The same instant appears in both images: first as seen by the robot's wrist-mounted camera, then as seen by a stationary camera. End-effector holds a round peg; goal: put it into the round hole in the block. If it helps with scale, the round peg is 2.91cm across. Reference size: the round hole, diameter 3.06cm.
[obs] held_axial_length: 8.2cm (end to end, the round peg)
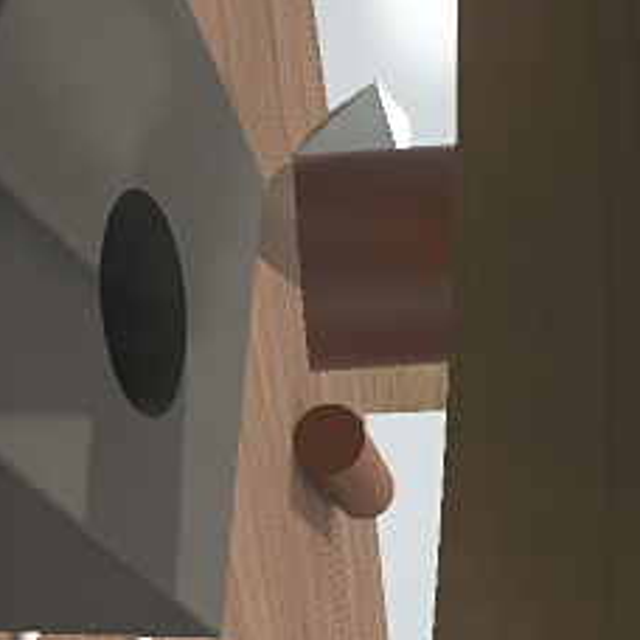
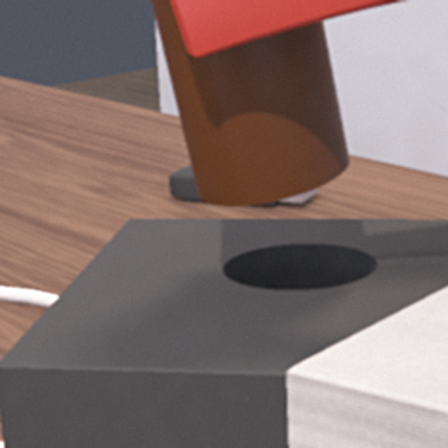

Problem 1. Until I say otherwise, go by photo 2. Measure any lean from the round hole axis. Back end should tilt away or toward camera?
away

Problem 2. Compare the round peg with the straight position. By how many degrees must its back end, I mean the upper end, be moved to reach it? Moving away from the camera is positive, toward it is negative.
+4°

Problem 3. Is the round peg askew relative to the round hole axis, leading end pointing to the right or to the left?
Right

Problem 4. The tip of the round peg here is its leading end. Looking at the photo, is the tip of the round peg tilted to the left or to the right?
To the right.

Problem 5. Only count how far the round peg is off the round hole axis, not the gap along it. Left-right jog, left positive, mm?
-5 mm

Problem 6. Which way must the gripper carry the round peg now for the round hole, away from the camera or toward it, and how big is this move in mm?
Away from the camera, 6 mm.

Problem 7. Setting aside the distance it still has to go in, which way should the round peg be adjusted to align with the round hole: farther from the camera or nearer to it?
Farther
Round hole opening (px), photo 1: (147,302)
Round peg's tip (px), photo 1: (302,263)
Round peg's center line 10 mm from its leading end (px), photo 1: (378,258)
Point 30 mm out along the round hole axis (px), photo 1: (374,284)
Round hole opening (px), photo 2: (299,265)
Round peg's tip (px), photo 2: (273,176)
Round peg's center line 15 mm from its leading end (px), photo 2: (256,99)
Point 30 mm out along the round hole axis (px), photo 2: (295,114)
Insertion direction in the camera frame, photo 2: [0.06, 0.92, 0.40]
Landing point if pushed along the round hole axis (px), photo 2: (276,276)
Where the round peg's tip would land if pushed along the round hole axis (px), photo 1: (163,276)
